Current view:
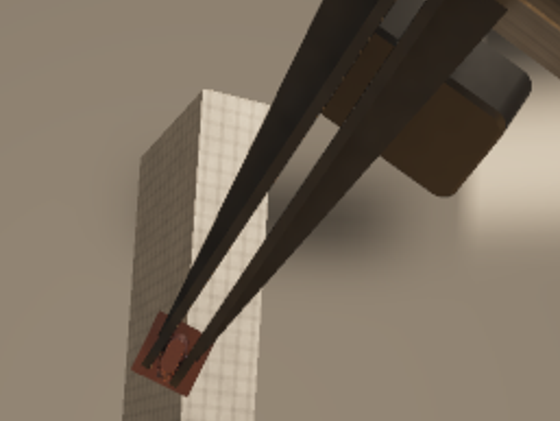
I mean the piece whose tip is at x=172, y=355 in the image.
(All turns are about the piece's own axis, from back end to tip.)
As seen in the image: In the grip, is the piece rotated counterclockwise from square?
yes
